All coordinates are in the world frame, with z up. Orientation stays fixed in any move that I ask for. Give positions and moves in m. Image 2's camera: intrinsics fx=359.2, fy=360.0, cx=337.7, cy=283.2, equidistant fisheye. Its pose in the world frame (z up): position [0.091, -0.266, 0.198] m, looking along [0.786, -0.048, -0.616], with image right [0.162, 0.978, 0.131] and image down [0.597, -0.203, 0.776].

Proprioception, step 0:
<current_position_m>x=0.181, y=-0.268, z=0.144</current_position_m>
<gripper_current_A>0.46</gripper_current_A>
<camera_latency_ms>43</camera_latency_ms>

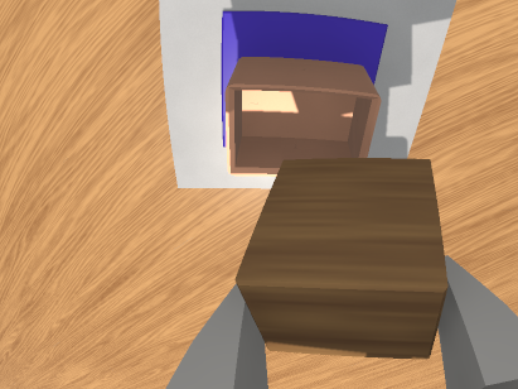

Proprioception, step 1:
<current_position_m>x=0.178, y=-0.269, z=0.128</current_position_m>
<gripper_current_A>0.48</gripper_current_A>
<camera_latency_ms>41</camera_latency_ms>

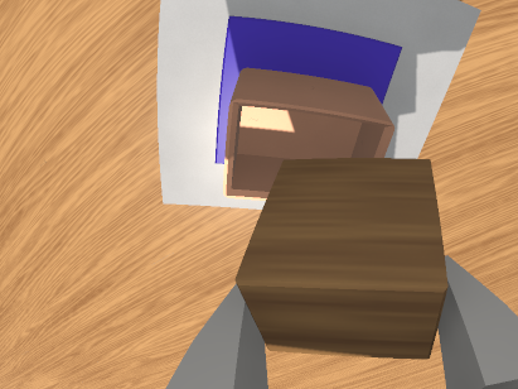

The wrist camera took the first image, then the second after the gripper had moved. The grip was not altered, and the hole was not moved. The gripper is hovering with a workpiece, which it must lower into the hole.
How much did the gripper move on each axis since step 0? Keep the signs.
x=-0.003, y=-0.001, z=-0.016
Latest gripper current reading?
0.48 A
